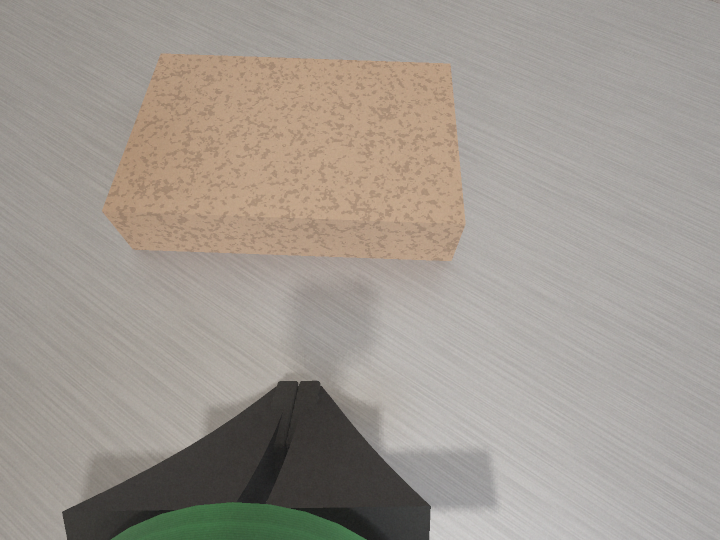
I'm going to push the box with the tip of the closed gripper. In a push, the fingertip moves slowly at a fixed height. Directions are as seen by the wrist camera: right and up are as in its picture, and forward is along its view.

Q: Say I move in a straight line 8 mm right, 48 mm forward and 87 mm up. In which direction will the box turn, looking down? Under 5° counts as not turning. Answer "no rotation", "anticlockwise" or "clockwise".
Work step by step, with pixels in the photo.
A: The push goes from (299, 400) to (333, 155).
In the photo, it goes mostly up.
The center of mass is at (299, 152).
The push's line passes right of the center of mass.
Pushing up, right of the center of mass, turns it counterclockwise.
Answer: anticlockwise
